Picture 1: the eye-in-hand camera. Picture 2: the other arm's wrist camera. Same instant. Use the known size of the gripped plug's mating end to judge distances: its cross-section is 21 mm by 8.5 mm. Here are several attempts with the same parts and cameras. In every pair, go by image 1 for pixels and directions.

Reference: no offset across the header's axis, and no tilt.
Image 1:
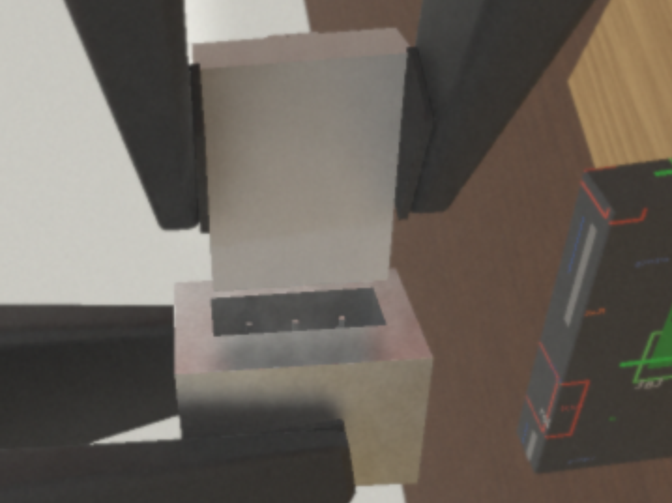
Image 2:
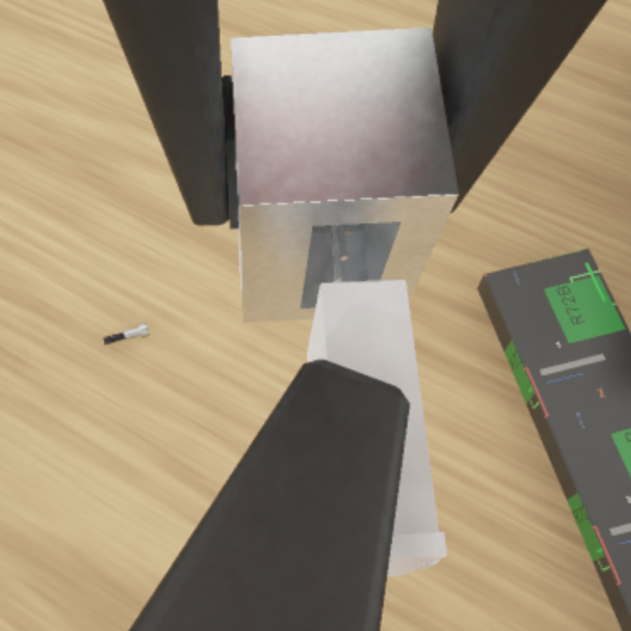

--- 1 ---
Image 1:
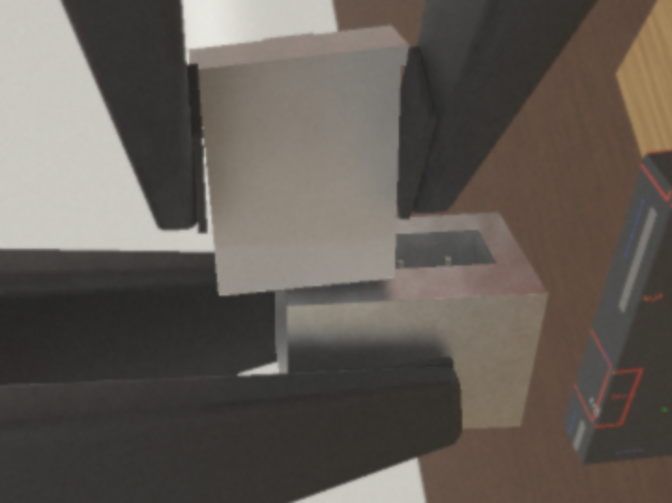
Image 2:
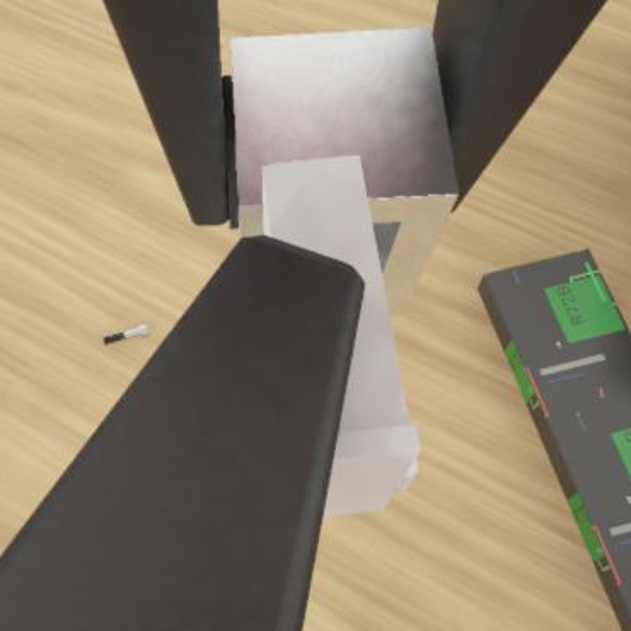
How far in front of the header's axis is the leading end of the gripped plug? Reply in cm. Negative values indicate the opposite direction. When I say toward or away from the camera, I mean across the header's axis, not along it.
0.8

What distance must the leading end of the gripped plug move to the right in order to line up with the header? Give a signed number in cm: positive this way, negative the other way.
1.2

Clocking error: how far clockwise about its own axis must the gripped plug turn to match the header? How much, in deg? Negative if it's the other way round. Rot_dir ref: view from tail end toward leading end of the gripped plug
2

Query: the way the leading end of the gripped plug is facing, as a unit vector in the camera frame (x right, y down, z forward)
[0.11, 0.83, 0.55]

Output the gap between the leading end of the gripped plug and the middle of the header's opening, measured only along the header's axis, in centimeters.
0.1 cm

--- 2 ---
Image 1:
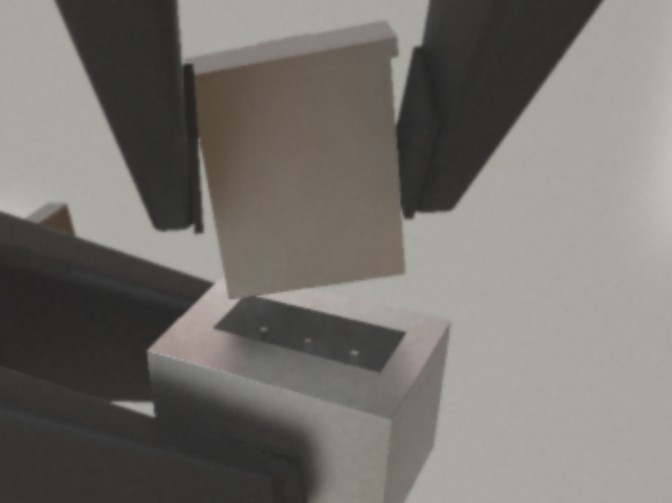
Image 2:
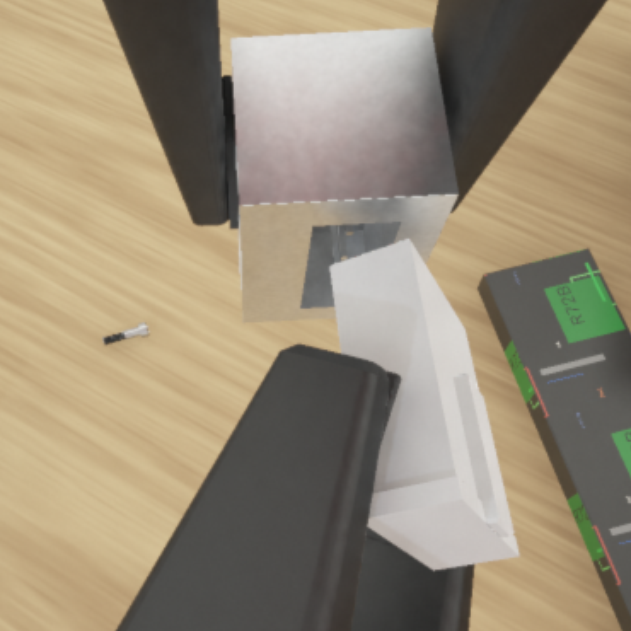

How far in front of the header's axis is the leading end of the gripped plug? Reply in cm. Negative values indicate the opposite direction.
-0.6

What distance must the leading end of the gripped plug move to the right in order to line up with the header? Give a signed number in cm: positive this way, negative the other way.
-0.1

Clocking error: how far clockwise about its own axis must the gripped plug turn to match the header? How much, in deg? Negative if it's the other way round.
27

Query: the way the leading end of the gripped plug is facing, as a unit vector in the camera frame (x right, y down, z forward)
[0.19, 0.84, 0.51]

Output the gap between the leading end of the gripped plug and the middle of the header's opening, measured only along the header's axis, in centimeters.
0.5 cm

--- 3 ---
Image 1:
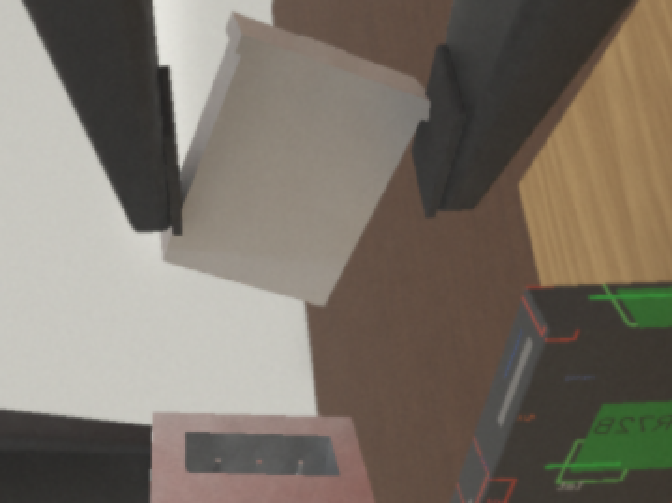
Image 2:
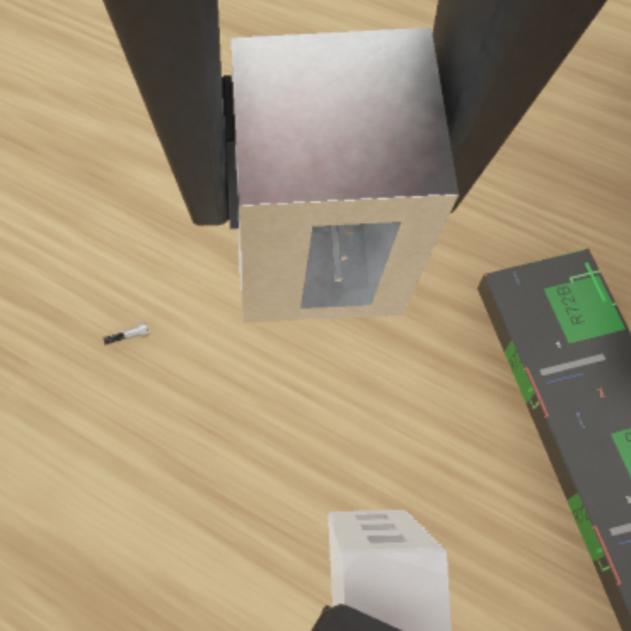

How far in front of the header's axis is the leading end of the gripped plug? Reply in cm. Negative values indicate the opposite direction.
0.1

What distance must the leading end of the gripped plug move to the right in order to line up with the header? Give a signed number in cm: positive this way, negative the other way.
0.5

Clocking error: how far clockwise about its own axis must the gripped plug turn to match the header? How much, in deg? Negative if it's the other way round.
3

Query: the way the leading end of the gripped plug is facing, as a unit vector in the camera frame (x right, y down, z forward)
[-0.33, 0.77, 0.54]

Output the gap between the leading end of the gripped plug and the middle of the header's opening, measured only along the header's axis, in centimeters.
3.0 cm

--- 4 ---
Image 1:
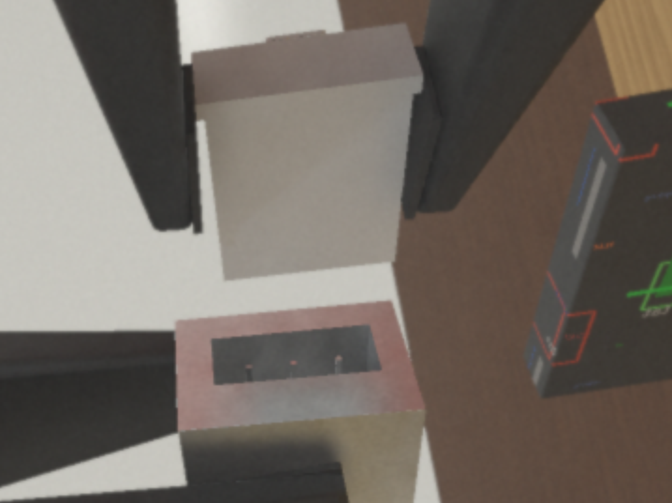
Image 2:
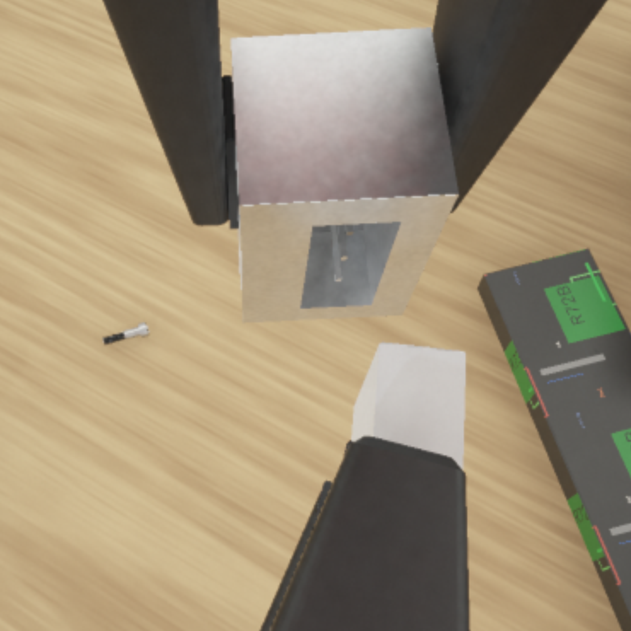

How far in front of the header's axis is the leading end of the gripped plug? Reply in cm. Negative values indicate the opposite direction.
-0.6

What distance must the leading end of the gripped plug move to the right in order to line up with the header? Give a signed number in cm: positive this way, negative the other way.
-0.2

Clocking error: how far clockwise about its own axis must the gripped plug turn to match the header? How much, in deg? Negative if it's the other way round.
0

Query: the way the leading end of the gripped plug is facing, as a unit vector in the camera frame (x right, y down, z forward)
[0.12, 0.58, 0.80]

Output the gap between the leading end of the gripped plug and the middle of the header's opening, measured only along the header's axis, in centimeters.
1.3 cm
